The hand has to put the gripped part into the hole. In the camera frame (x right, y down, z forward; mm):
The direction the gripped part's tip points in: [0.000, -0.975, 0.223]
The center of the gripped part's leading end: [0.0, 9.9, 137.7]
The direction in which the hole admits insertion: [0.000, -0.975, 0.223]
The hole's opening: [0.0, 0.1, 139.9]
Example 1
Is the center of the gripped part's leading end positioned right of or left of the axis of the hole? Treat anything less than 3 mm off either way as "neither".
neither
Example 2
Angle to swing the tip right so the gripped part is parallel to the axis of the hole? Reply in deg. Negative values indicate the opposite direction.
0
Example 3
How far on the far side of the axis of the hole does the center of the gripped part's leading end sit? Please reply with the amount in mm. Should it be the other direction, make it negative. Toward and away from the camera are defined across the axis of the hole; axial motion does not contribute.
0.0
